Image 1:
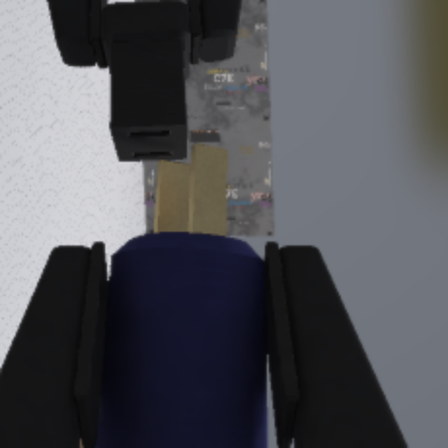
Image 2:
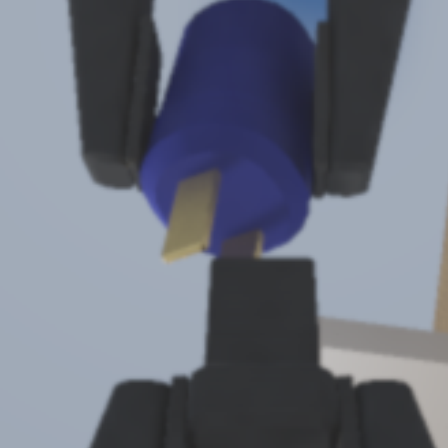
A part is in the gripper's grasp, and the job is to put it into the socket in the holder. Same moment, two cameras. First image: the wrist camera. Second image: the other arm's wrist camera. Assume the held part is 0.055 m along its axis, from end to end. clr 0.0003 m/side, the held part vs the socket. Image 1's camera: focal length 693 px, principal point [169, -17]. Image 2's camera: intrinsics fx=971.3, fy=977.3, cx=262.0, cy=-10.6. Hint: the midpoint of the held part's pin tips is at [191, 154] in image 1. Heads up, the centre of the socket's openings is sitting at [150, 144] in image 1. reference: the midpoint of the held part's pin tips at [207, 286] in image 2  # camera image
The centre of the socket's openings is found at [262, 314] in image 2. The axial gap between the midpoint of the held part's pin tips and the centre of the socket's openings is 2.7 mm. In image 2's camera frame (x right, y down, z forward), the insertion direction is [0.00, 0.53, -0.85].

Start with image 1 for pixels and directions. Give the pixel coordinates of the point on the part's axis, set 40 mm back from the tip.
[180, 417]

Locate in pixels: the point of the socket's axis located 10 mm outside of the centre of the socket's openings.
[152, 200]

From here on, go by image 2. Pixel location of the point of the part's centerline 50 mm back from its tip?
[248, 67]

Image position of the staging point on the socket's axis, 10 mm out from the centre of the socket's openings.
[262, 256]

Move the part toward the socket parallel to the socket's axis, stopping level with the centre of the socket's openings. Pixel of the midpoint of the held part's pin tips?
[206, 303]

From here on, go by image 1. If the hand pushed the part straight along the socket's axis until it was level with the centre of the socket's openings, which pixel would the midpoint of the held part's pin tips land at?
[190, 139]

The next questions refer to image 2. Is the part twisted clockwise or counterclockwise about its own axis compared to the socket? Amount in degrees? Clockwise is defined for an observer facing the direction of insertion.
Clockwise, 29°

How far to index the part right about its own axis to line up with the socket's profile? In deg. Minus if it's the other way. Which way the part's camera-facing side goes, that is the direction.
29

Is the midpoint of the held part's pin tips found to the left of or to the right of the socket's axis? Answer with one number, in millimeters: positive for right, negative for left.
-7.4

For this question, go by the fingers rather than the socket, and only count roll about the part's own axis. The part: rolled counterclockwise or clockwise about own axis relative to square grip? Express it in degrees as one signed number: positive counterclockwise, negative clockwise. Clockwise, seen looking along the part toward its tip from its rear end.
-29

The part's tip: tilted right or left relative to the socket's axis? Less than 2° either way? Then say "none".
Left

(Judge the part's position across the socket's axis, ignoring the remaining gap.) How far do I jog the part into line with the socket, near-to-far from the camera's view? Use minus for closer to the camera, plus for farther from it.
+1.9 mm

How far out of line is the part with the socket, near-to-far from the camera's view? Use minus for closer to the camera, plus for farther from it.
-1.9 mm
